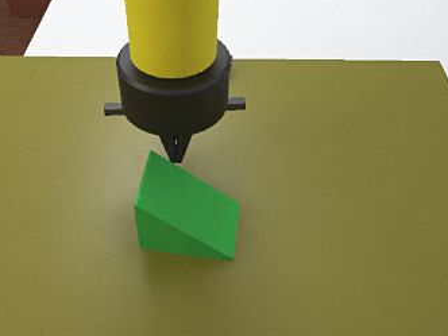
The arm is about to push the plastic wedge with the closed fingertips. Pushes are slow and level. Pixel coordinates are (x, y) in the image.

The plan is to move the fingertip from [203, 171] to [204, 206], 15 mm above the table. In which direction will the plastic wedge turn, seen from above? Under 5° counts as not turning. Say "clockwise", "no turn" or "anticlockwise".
clockwise
